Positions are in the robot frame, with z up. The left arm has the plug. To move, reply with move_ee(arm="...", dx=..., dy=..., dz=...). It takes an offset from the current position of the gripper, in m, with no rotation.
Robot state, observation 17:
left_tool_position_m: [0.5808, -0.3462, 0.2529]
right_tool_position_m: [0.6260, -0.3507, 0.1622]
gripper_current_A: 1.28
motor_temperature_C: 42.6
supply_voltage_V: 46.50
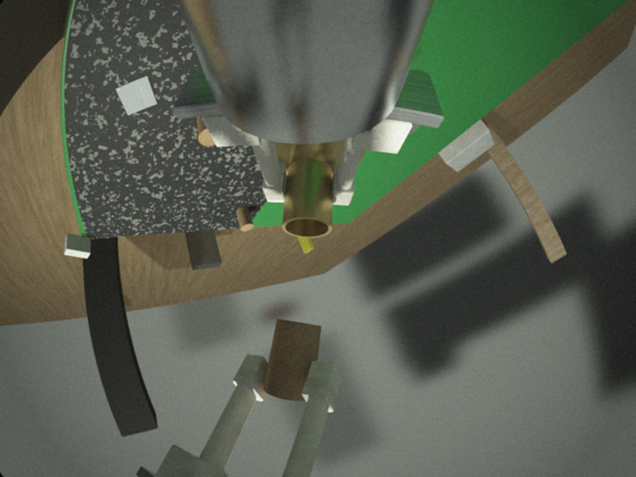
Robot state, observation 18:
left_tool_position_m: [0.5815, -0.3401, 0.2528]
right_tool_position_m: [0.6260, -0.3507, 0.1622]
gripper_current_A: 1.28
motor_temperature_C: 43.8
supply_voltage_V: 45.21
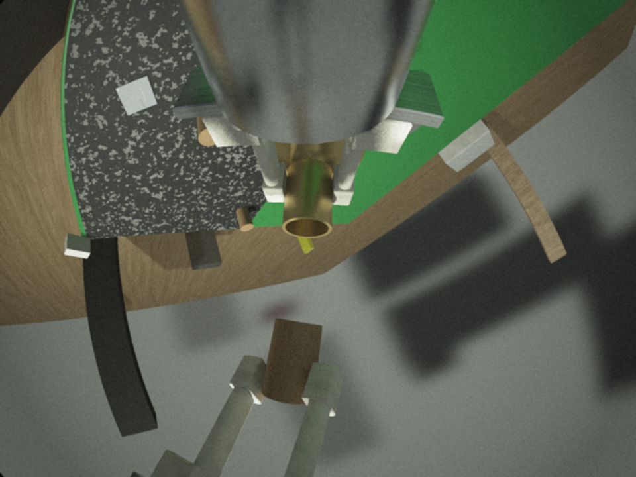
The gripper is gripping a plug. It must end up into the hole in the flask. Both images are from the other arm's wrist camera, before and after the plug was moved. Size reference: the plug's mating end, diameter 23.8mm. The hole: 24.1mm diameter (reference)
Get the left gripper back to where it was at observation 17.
move_ee(arm="left", dx=-0.0007, dy=-0.0061, dz=0.0001)

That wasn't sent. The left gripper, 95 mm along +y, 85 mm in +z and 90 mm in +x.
move_ee(arm="left", dx=0.0900, dy=0.0950, dz=0.0850)
